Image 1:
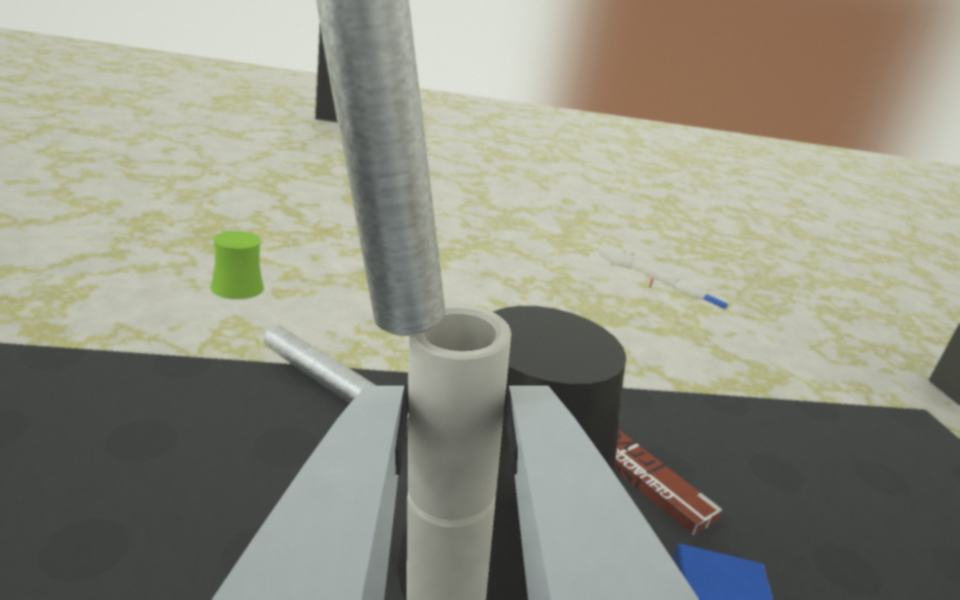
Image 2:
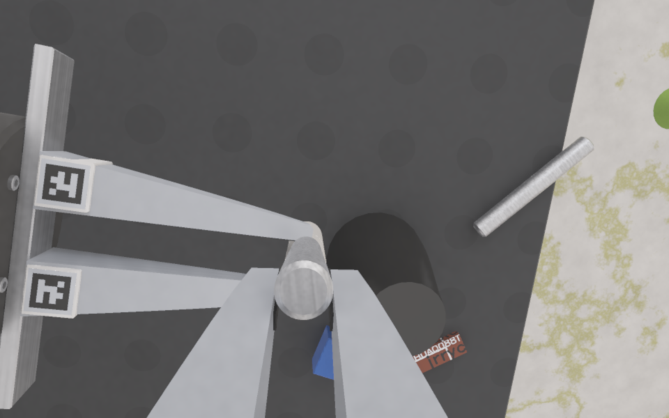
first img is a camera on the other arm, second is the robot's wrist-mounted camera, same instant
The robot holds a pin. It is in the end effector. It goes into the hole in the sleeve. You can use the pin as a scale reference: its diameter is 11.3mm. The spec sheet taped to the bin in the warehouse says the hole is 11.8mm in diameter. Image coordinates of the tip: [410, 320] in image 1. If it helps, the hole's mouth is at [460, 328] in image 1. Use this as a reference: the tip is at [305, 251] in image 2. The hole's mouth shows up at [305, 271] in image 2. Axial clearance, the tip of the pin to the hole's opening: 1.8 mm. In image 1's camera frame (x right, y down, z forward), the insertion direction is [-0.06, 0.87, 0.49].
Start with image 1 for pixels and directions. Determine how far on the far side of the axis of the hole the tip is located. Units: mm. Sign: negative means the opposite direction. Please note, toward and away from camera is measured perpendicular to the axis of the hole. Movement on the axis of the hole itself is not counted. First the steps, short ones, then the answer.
Image 1: tip at [410, 320], hole at [460, 328]
Image 2: tip at [305, 251], hole at [305, 271]
Let g be the gap along the axis, d the offset away from image 1's camera, and s the offset to the right in image 1
s ≈ -7.9 mm
In image 1 it looks 0.9 mm out along the axis: 0.85 g + 0.53 d + 0.02 s = 0.9
In image 2 it looks 0.1 mm across the axis (right is positive): 0.99 d - 0.13 s = 0.1
Solving: g = 1.8 mm, d = -0.9 mm
So: -0.9

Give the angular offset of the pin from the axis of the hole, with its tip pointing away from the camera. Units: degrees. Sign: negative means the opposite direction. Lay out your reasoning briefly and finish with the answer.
Tip at [410, 320]
30 mm back along its center line: [382, 133]
If it were straight, that would be at [412, 132]
The difference has a component of 1.3 px towards the camera
At about 2.09 px/mm, that's 1.3 / 2.09 = 0.6 mm
Its rear end leans asin(0.6 / 30) = 1° that way, so its tip points away from the camera
So: 1

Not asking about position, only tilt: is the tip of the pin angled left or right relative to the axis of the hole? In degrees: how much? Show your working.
Tip at [410, 320]
30 mm back along its center line: [382, 133]
If it were straight, that would be at [412, 132]
The difference has a component of 29.3 px left
At about 7.41 px/mm, that's 29.3 / 7.41 = 4.0 mm
Its rear end leans asin(4.0 / 30) = 8° that way, so its tip points right
So: 8° right

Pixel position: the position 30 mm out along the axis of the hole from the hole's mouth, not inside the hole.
[469, 145]

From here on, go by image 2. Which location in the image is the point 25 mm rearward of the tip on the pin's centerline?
[305, 258]

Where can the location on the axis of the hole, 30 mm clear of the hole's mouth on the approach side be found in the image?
[304, 296]

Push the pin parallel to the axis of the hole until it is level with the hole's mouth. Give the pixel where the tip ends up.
[306, 250]

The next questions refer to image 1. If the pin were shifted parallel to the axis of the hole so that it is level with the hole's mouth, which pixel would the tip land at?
[410, 330]
